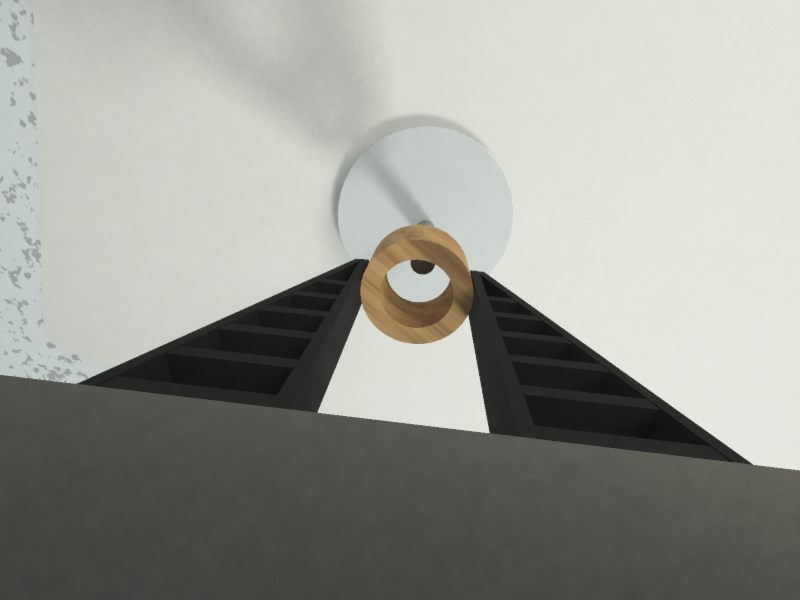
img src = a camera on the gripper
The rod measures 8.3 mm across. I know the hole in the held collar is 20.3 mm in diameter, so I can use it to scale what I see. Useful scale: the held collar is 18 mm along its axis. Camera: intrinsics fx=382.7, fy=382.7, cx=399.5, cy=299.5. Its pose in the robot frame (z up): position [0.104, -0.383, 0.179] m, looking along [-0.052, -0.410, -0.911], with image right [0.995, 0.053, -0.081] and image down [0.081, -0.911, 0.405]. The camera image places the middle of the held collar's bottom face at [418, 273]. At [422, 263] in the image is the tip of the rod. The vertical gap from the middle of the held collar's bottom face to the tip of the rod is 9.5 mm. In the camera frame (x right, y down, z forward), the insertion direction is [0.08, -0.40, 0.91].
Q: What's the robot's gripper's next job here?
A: It's lined up and straight, so push it straight on.

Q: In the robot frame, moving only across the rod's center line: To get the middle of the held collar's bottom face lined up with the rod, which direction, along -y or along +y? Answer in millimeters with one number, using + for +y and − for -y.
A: +0.2

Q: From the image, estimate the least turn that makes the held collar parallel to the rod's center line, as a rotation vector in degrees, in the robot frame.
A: [0, 0, 0]

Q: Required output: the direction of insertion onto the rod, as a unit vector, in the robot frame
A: [0.00, 0.00, -1.00]
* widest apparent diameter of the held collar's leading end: 98 px
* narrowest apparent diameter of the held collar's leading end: 92 px
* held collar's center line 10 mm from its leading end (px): [417, 284]
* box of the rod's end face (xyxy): [410, 251, 435, 274]
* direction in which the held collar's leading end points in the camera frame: [0.08, -0.40, 0.91]
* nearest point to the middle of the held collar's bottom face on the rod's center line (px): [421, 272]
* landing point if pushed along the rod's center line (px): [419, 263]
